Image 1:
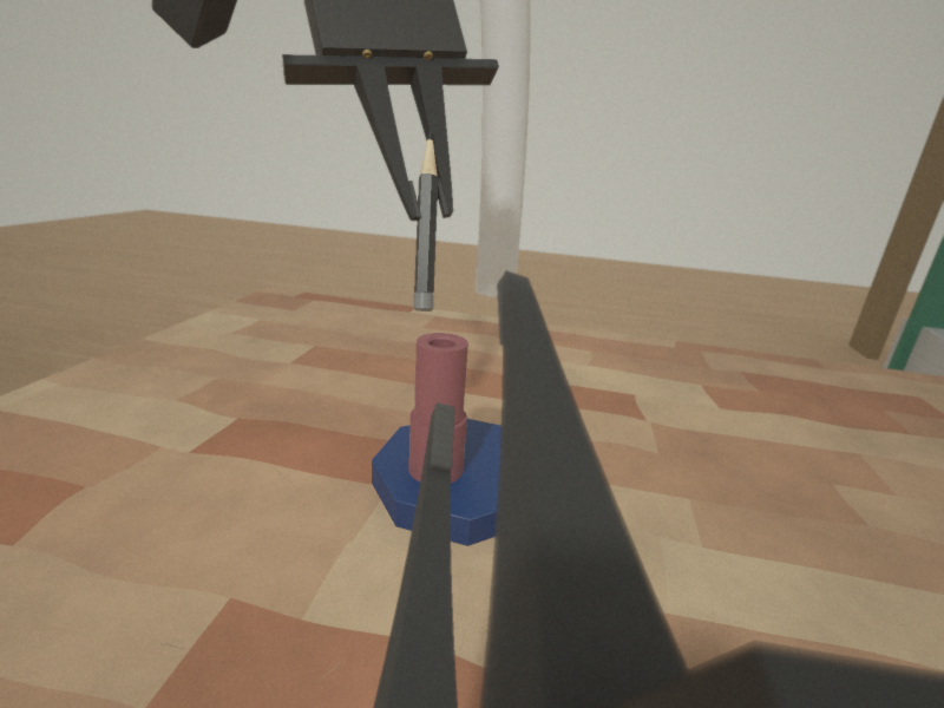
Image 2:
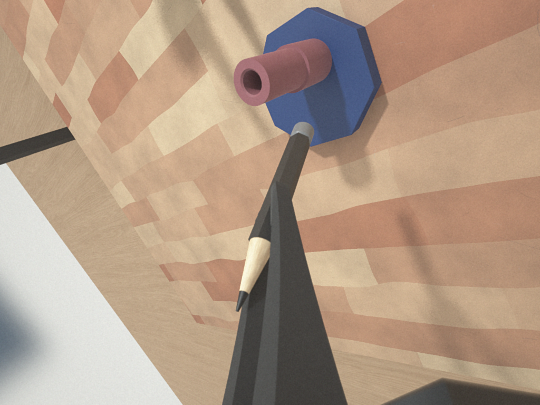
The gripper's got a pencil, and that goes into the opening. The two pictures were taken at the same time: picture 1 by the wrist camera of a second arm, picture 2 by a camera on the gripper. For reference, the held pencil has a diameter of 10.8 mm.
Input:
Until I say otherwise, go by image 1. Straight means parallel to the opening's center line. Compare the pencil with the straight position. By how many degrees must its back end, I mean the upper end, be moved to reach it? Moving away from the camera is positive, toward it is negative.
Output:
-22°
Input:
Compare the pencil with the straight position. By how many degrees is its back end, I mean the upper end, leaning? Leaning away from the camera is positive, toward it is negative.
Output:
+22°
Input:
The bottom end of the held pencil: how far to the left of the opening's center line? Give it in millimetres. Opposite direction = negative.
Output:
10.2
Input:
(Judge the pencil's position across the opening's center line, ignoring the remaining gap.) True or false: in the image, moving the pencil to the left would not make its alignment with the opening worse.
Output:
False
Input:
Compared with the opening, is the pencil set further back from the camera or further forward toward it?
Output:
Further back
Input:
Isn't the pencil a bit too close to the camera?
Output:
No
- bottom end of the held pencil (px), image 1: (423, 310)
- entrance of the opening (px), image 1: (442, 341)
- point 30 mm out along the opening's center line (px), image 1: (445, 279)
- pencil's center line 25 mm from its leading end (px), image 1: (425, 264)
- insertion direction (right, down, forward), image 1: [-0.07, 0.92, 0.38]
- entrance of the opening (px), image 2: (251, 83)
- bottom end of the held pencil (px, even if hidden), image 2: (304, 129)
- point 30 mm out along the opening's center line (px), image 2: (212, 96)
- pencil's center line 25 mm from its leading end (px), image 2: (292, 161)
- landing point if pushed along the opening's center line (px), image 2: (306, 128)
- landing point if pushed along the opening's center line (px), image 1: (423, 315)
